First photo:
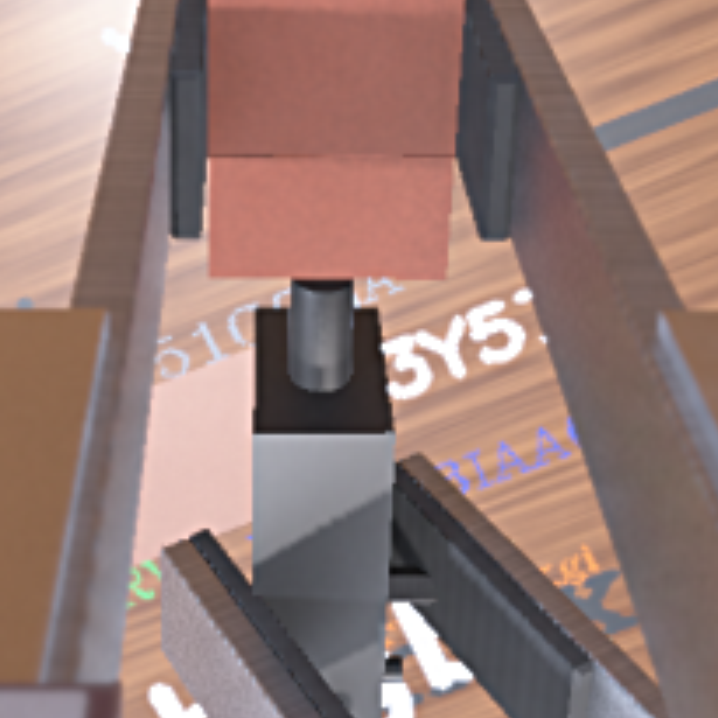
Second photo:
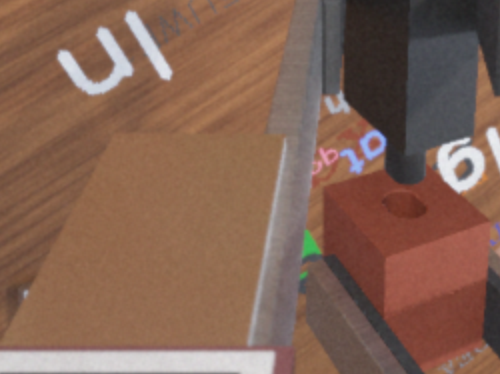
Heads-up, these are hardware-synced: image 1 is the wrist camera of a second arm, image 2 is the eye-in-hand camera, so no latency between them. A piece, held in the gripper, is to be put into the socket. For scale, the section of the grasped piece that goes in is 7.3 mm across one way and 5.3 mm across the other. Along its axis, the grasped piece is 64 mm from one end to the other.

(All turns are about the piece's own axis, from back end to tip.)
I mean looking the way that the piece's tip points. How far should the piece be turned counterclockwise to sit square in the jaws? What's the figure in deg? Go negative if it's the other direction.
-29
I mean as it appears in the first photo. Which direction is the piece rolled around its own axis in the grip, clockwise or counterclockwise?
Clockwise
